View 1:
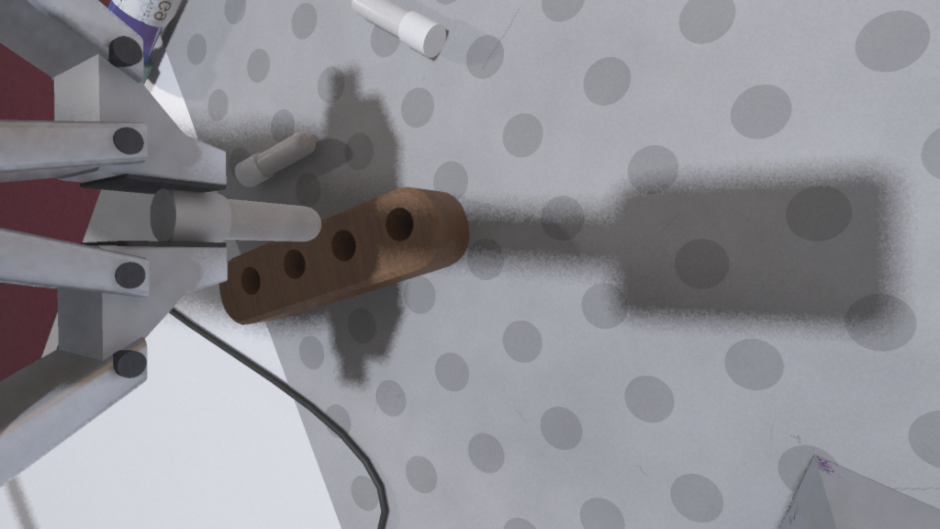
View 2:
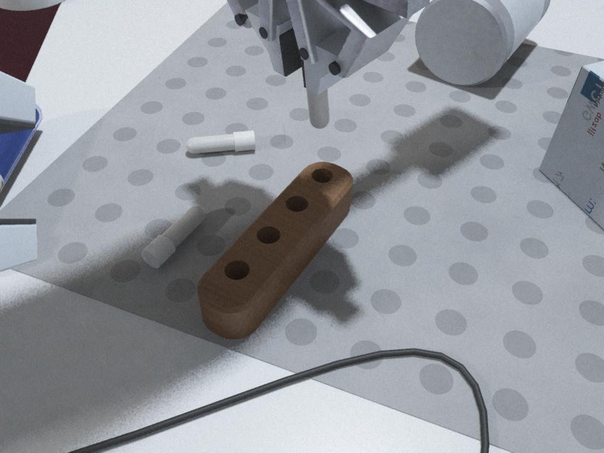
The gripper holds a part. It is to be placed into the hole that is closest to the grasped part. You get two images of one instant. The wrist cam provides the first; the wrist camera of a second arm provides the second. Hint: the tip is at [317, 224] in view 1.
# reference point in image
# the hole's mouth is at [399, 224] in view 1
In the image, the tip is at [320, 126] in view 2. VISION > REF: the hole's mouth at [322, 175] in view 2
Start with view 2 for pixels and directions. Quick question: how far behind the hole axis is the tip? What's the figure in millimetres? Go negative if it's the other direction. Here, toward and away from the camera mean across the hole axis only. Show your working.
View 2: tip at [320, 126], hole at [322, 175]
View 1: tip at [317, 224], hole at [399, 224]
Let g be the gap along the axis, d the offset away from view 2's camera, and s the offset to the right in view 2
s ≈ -2.1 mm
In view 2 it looks 21.6 mm out along the axis: 0.75 g + 0.66 d = 21.6
In view 1 it looks 20.9 mm out along the axis: 0.58 g - 0.56 d - 0.59 s = 20.9
Solving: g = 31.2 mm, d = -2.8 mm
=> -2.8

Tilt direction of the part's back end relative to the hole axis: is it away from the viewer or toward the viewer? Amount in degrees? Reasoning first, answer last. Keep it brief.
If it were straight, the part would be seen about 54° from end-on
It's seen about 51° from end-on
Its back end leans 54 - 51 = 3° toward the viewer, so its tip points away from the viewer
=> 3° toward

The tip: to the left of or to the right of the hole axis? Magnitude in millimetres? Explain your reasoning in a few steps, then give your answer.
Tip at [320, 126], hole at [322, 175]
Gap along the axis ≈ 31.1 mm
Pushed straight in, it lands at [317, 179]
Its miss has a component of 4.4 px to the left
Scale that way ≈ 2.07 px/mm
Offset = 4.4 / 2.07 = 2.1 mm
=> 2.1 mm left

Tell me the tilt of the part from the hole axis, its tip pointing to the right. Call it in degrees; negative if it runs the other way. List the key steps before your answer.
Tip at [320, 126]
10 mm back along its center line: [318, 108]
If it were straight, that would be at [321, 107]
The difference has a component of 2.5 px to the left
At about 2.33 px/mm, that's 2.5 / 2.33 = 1.1 mm
Its back end leans asin(1.1 / 10) = 6° that way, so its tip points to the right
=> 6
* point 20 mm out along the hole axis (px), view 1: [356, 223]
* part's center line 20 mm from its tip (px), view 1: [245, 220]
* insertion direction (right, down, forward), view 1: [0.47, -0.05, 0.88]
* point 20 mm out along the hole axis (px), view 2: [324, 142]
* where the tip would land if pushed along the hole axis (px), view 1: [390, 226]

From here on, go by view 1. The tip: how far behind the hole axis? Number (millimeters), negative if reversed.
3.5

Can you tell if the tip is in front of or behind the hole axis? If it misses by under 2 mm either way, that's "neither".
behind

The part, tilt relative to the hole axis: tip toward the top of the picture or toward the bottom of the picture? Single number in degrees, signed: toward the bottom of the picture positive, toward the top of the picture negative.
2

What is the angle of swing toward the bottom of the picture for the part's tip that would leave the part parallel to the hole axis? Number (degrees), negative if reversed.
-2
